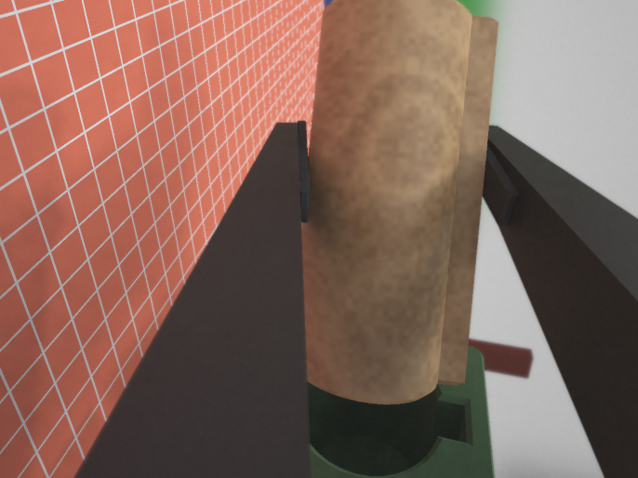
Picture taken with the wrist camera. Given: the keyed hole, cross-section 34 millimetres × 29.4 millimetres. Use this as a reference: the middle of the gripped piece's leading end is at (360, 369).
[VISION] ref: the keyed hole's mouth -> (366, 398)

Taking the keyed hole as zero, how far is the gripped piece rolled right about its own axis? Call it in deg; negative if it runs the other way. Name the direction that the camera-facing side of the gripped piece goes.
15
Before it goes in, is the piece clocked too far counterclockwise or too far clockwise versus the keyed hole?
counterclockwise
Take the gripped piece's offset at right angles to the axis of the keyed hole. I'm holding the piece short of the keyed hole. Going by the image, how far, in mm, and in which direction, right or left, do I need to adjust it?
1.3 mm, right
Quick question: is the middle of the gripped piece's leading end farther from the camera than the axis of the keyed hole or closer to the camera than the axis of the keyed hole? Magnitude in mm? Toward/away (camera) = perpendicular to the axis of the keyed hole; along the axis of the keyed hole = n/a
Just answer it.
0.1 mm farther
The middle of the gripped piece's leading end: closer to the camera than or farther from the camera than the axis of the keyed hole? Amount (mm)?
0.1 mm farther
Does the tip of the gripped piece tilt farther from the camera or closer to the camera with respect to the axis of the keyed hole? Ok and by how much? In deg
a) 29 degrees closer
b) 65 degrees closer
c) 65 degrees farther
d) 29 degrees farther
a
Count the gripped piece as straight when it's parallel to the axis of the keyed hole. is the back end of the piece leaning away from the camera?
yes
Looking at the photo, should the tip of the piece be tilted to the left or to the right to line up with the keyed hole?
To the right.
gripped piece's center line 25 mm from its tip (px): (372, 244)
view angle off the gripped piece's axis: 68 degrees
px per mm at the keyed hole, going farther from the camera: 4.4
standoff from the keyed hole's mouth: 8.3 mm
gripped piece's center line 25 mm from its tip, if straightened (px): (362, 271)
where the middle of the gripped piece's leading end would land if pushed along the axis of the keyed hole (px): (359, 397)
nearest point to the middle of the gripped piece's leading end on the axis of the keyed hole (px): (366, 370)
